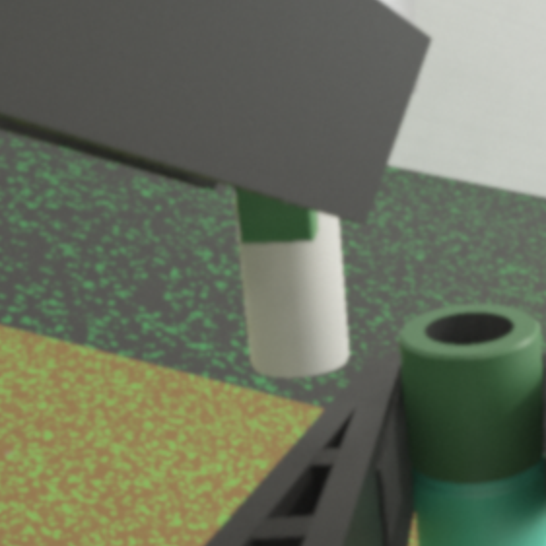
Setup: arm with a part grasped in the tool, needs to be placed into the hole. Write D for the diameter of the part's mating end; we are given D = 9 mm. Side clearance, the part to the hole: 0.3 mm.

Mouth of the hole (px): (469, 328)
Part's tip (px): (300, 361)
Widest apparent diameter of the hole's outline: 90 px
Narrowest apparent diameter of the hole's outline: 33 px
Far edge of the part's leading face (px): (302, 347)
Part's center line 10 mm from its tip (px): (291, 260)
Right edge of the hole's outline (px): (514, 323)
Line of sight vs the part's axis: 71°
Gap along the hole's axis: 2 mm
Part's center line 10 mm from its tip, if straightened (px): (288, 262)
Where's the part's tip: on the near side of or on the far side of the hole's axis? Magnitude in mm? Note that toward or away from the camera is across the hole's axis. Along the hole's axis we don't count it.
10 mm to the near side
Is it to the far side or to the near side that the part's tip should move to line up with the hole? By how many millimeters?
10 mm to the far side
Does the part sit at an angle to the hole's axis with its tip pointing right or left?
Left
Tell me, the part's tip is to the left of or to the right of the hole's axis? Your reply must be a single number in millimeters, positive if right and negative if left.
-17
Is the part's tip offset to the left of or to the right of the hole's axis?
Left
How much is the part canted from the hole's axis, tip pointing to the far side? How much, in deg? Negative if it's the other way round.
-4
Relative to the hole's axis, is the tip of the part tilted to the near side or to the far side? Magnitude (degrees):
4° to the near side
